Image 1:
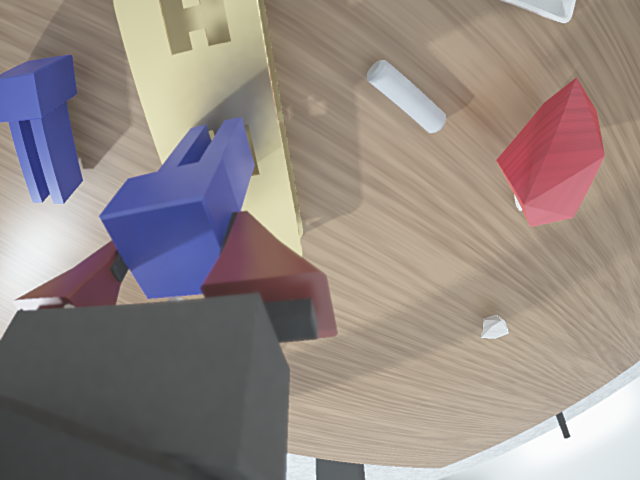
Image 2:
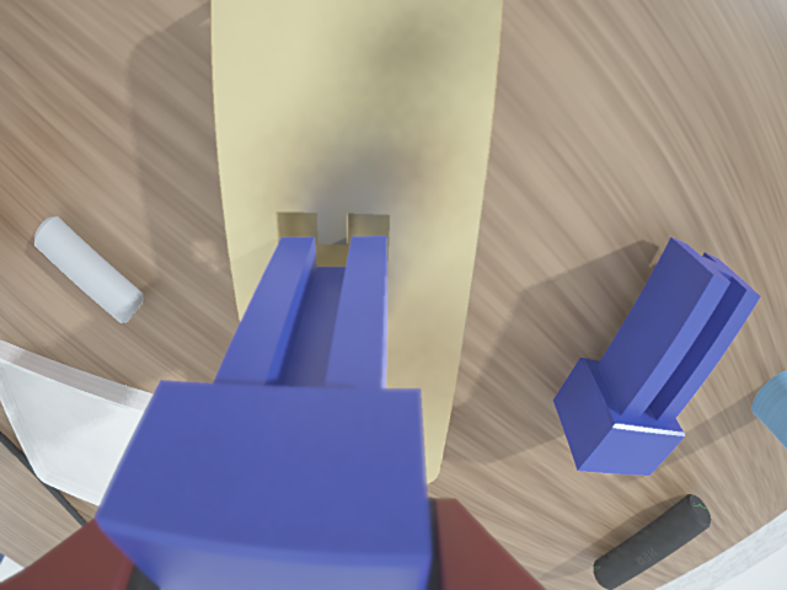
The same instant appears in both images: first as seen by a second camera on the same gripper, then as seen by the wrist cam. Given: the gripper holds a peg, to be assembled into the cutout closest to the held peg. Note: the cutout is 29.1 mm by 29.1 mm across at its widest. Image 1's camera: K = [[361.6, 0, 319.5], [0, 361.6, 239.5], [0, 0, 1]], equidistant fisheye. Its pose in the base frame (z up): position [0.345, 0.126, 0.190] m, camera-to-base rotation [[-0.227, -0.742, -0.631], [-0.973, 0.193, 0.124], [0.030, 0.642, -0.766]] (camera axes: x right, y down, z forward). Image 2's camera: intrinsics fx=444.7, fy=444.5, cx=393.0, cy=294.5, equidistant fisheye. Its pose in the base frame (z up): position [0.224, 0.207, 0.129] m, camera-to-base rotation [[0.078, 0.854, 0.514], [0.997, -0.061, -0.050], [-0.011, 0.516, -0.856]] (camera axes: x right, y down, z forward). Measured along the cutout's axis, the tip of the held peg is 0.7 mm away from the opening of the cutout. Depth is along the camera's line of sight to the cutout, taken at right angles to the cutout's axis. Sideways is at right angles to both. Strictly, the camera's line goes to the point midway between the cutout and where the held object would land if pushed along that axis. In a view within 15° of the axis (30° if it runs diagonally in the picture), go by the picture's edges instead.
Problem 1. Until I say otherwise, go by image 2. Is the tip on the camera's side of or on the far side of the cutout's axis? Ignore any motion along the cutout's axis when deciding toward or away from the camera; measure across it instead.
far side

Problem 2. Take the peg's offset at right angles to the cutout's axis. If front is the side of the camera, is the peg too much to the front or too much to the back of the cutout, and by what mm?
Too much to the back, 4.7 mm.

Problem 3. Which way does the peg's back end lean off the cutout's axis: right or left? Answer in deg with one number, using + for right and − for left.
1

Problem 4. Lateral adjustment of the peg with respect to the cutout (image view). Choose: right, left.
Left

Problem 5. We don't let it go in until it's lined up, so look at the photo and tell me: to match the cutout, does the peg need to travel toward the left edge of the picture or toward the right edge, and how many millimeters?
Toward the left edge, 2.1 mm

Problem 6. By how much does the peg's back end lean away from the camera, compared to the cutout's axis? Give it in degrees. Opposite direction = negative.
1

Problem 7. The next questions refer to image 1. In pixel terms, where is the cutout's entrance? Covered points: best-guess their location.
(226, 154)

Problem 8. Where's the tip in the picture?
(222, 146)

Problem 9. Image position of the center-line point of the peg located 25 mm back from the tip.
(210, 169)

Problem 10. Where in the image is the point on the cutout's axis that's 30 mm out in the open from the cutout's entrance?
(214, 184)

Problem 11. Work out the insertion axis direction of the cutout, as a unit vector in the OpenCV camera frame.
[-0.03, -0.64, 0.77]

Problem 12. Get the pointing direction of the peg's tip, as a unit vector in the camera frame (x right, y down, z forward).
[-0.02, -0.62, 0.78]

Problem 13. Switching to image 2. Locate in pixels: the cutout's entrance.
(333, 264)

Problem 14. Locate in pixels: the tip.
(336, 282)

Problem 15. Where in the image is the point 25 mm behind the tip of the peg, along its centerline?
(324, 340)

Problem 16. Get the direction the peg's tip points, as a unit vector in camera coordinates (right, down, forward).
[0.00, -0.54, 0.84]

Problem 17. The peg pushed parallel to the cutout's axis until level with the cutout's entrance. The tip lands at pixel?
(336, 281)

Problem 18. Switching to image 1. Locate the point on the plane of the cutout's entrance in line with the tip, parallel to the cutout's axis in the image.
(223, 146)
